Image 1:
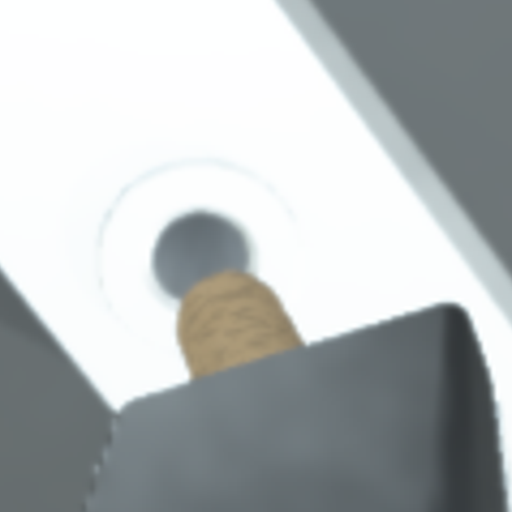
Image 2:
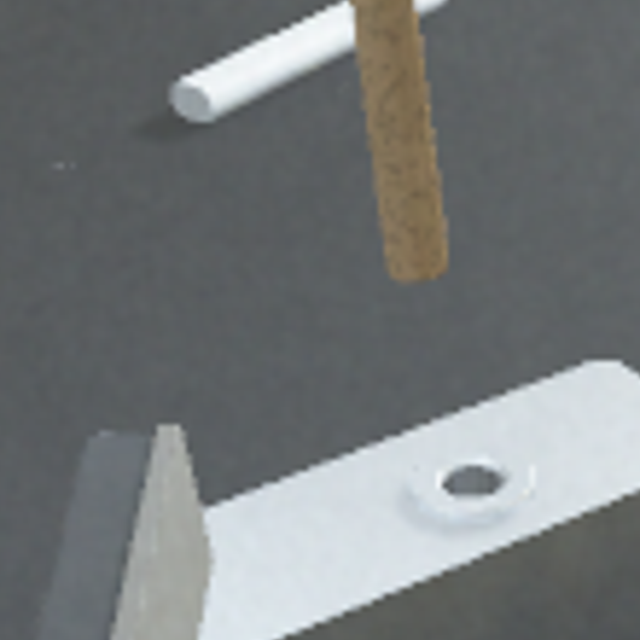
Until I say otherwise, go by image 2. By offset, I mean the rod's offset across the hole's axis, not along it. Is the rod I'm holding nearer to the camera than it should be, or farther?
It's farther than it should be.

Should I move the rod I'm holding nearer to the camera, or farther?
I should move it nearer.

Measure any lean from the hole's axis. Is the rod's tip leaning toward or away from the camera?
It's leaning toward the camera.

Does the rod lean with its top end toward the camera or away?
away

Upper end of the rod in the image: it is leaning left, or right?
left

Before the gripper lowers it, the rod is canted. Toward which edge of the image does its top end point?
Left

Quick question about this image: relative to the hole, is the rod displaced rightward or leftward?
It's displaced leftward.

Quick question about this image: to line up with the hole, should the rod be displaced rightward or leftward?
It should be displaced rightward.
